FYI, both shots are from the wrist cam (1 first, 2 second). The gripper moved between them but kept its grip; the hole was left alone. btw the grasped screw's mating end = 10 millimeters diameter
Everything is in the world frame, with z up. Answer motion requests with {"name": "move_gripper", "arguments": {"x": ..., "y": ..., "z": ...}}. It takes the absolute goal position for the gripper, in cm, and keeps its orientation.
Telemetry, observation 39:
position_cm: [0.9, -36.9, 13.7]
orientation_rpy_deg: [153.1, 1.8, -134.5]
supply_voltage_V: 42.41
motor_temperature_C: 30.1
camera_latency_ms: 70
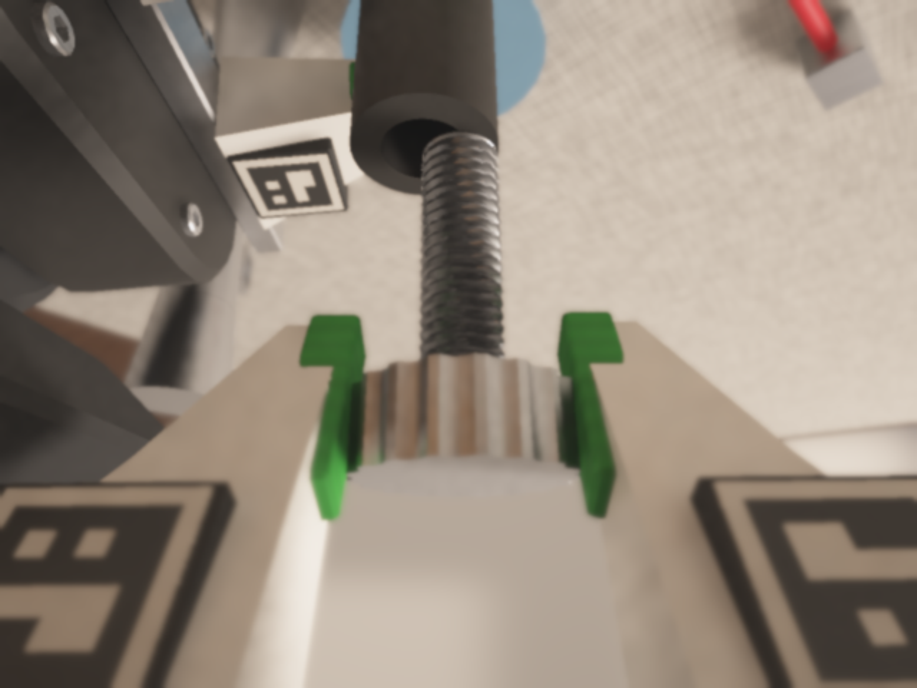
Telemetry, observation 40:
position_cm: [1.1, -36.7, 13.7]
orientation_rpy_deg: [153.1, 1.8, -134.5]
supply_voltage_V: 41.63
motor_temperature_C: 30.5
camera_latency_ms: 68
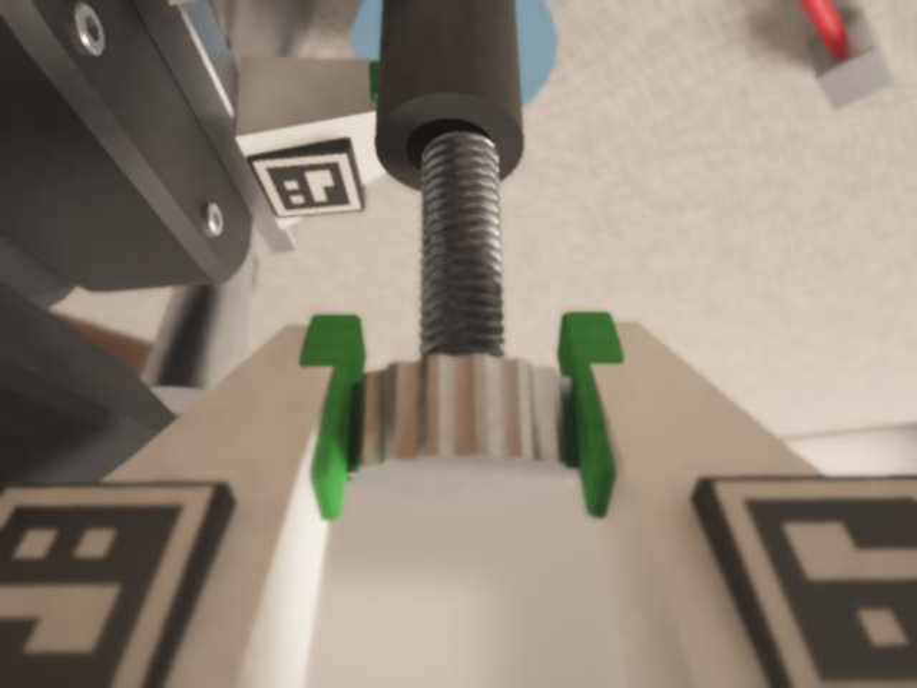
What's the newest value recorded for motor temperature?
30.5 C
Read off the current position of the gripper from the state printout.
[1.1, -36.7, 13.7]
